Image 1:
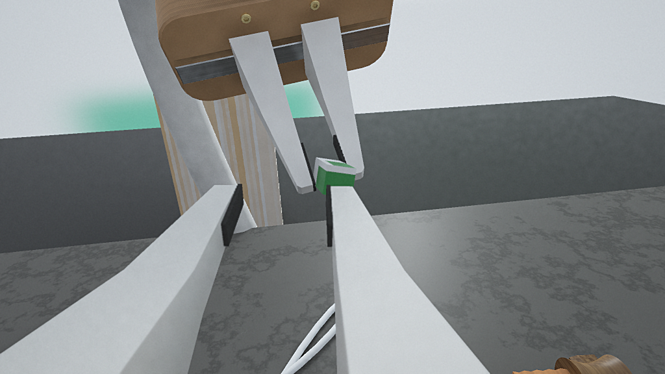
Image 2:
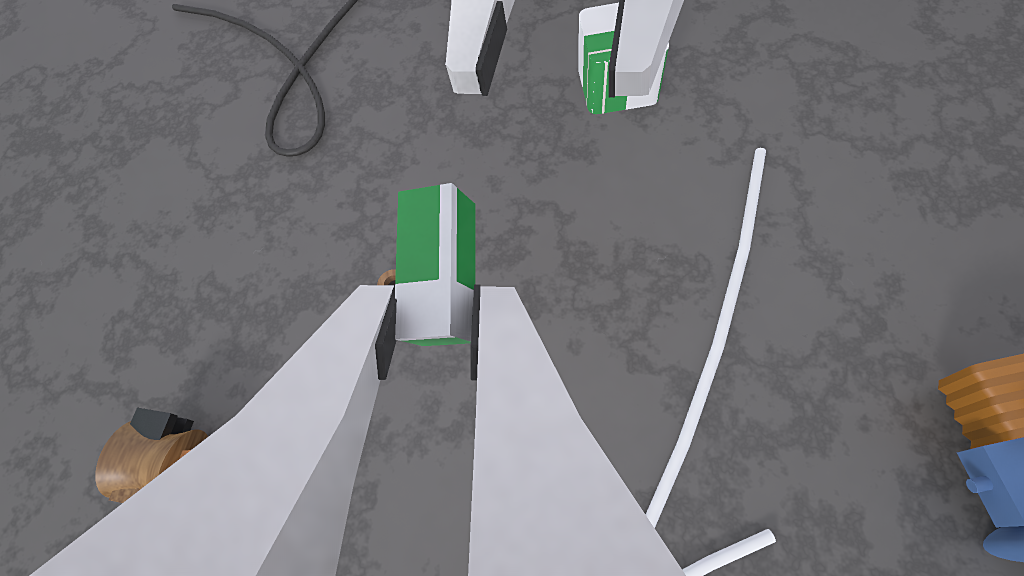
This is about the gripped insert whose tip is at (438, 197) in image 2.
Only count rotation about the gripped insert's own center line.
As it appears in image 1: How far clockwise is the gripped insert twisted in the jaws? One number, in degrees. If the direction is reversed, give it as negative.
22
